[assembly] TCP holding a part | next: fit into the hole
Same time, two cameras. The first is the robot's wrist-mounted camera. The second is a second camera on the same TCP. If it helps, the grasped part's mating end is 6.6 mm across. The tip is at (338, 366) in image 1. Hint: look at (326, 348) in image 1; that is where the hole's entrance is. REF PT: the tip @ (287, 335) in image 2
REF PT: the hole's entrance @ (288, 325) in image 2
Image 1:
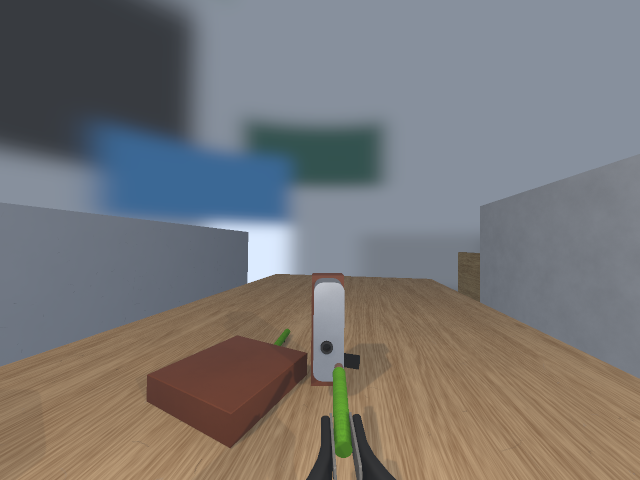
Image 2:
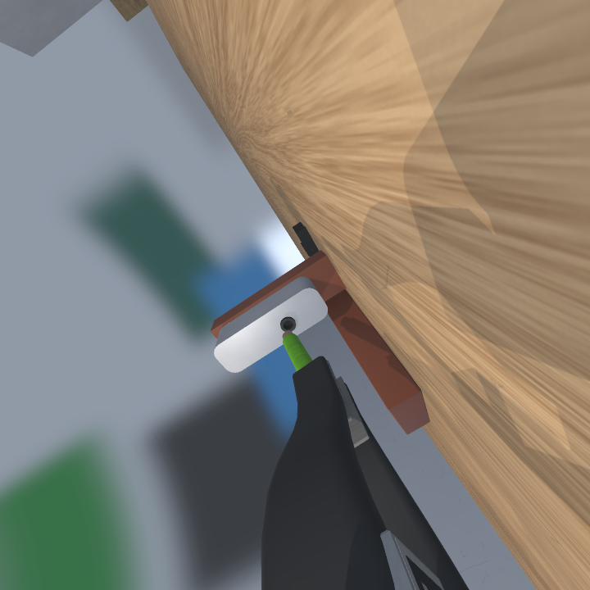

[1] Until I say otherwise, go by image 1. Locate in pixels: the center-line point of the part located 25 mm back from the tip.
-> (340, 392)
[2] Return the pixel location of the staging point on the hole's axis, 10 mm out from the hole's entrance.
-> (327, 353)
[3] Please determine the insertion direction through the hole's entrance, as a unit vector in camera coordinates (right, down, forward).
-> [-0.01, 0.02, 1.00]
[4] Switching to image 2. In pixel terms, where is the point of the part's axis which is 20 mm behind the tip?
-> (297, 352)
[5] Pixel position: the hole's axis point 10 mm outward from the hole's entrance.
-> (289, 332)
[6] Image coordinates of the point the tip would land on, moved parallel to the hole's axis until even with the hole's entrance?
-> (283, 315)
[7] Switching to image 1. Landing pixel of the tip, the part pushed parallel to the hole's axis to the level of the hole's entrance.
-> (335, 349)
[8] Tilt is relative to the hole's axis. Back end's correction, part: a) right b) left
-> a
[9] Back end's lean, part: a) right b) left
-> b
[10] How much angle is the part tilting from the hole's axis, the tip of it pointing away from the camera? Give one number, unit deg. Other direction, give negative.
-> -7
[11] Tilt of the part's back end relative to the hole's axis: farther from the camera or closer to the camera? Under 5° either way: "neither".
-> Farther
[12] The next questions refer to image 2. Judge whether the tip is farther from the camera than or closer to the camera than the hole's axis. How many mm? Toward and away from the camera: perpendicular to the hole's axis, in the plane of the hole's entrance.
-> 7.6 mm closer
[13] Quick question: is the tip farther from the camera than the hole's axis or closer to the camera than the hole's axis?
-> Closer
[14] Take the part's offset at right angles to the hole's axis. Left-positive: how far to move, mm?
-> -1.7 mm
